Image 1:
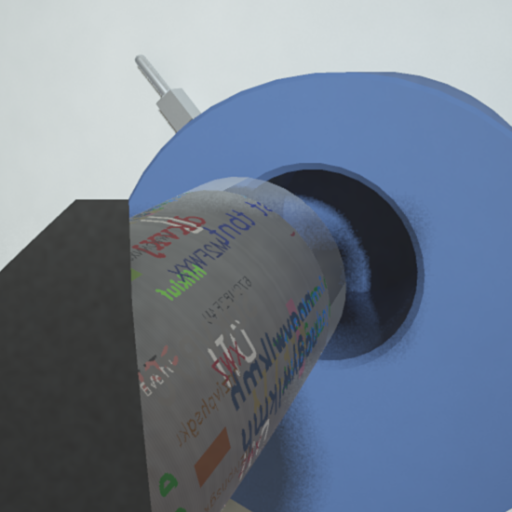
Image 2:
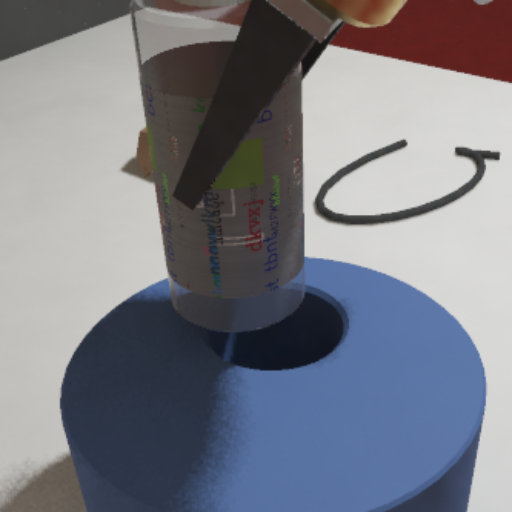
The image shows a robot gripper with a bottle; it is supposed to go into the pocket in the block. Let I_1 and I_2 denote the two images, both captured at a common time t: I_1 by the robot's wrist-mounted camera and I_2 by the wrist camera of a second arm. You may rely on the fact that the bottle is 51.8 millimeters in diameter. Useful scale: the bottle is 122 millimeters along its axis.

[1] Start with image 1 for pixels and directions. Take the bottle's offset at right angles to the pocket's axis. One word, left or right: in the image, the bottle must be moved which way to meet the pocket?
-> right
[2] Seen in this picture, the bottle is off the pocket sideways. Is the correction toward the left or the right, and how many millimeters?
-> Toward the right, 14.5 mm
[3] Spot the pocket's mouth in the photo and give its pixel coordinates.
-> (314, 273)
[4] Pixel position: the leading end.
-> (248, 275)
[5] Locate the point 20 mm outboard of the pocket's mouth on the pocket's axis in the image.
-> (289, 304)
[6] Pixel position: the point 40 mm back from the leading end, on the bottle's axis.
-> (167, 348)
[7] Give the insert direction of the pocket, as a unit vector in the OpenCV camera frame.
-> [0.53, -0.32, 0.78]
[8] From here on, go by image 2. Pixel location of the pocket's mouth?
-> (274, 323)
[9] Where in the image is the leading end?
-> (238, 295)
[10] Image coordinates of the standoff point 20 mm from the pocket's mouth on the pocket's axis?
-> (272, 280)
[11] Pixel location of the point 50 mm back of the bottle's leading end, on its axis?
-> (229, 176)
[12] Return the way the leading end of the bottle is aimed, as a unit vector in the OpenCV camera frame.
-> [0.01, 0.77, 0.64]
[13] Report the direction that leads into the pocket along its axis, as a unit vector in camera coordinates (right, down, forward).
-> [0.01, 0.77, 0.64]
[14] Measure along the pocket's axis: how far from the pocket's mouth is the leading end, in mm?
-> 10.2 mm
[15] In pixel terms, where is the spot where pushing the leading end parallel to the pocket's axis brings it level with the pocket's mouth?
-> (240, 316)
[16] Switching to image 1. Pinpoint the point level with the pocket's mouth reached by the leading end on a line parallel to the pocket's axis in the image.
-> (263, 261)
